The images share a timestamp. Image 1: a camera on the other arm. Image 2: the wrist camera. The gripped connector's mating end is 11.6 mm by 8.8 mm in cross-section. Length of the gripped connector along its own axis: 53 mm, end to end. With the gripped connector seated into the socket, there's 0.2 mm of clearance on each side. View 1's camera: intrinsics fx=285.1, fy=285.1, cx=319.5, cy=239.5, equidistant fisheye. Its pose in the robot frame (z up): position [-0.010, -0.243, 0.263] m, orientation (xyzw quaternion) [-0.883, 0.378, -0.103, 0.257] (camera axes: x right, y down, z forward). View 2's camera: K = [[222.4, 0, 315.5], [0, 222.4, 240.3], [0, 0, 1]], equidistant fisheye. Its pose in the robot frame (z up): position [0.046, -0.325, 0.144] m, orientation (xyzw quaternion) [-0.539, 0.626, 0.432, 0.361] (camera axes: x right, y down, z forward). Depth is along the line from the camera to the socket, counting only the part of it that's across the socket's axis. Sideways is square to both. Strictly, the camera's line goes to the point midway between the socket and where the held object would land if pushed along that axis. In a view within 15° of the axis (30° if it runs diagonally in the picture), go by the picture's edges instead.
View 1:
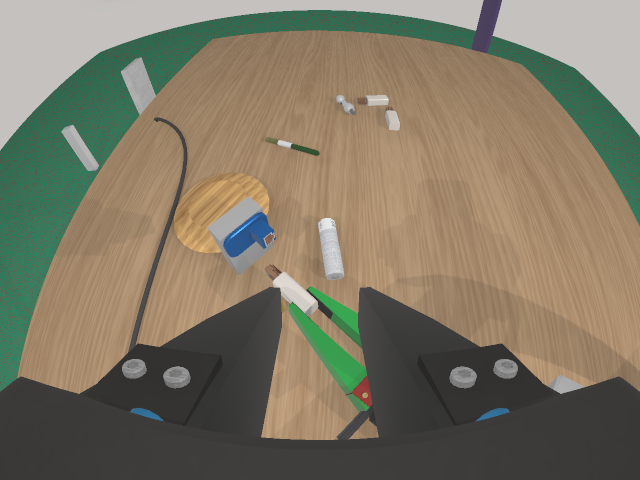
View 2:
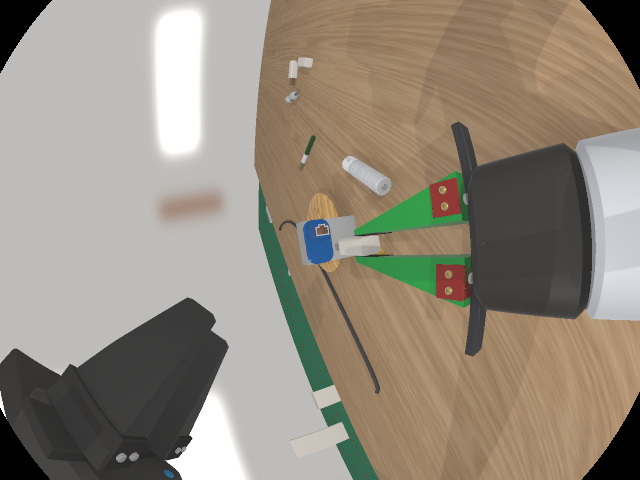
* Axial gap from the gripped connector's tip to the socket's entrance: 17.5 mm
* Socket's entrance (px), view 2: (322,230)
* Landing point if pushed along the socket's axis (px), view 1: (255,256)
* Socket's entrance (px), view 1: (268,239)
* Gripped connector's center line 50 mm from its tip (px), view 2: (368,245)
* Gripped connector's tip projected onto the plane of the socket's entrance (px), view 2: (332,246)
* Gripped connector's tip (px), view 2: (340,246)
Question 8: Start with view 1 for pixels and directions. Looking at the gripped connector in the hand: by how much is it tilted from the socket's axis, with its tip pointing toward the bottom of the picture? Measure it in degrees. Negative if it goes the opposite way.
0
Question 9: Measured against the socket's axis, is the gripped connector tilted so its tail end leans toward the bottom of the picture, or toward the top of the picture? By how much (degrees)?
0°
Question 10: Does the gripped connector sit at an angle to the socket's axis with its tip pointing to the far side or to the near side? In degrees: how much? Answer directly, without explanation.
Far side, 2°
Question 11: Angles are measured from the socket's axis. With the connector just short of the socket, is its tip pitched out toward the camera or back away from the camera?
Back away from the camera
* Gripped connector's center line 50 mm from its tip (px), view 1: (309,307)
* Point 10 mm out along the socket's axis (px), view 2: (326,229)
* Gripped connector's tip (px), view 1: (268,269)
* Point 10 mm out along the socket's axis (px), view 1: (276,246)
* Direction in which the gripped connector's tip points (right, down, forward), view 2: [-0.33, 0.04, 0.94]
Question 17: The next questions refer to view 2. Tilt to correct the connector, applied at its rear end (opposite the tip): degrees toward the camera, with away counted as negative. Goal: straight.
-2°
